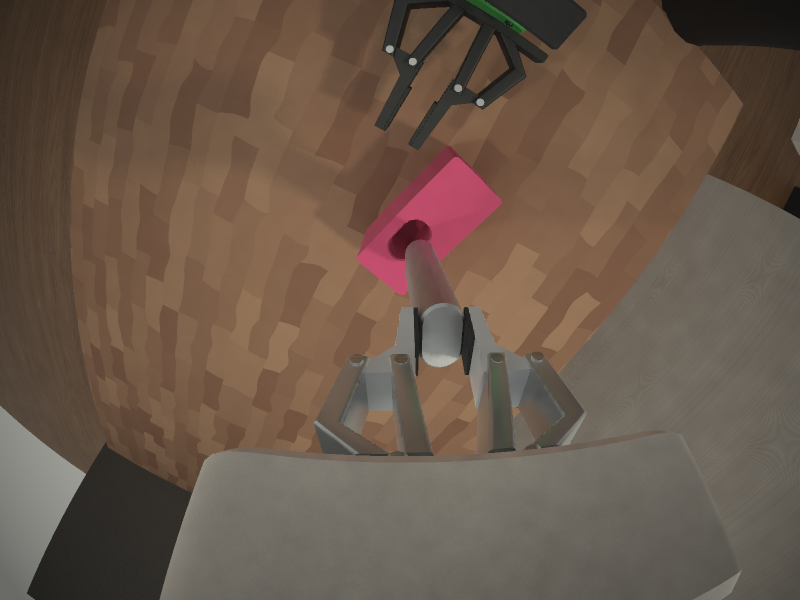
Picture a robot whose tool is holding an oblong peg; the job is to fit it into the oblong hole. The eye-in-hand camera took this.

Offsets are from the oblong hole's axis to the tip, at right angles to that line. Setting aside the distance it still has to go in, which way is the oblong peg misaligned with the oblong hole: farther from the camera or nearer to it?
Farther
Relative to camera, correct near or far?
Near
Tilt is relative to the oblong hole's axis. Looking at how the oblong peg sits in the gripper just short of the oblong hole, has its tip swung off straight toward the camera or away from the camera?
Its tip has swung 6° away from the camera.
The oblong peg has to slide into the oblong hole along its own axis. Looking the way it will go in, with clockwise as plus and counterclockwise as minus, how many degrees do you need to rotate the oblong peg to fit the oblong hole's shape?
+42°
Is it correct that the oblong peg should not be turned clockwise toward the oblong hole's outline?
No
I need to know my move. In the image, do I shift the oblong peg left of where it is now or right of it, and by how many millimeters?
Left of it, 7.0 mm
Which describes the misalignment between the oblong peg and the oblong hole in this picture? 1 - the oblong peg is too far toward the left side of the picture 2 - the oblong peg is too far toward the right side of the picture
2
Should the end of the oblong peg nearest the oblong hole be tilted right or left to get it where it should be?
right
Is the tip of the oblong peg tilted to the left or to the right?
The tip is tilted to the left.
